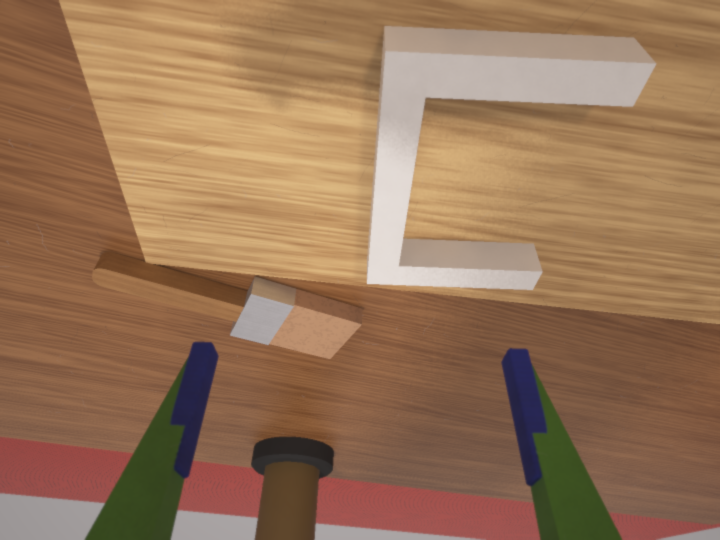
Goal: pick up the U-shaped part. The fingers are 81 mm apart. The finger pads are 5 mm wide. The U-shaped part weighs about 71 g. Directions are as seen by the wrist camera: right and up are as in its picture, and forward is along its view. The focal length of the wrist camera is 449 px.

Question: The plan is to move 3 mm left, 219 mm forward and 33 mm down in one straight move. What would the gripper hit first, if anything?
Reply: The paintbrush

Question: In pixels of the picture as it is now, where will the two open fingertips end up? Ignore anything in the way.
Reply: (303, 341) and (408, 343)

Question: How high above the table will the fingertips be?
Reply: -12 mm
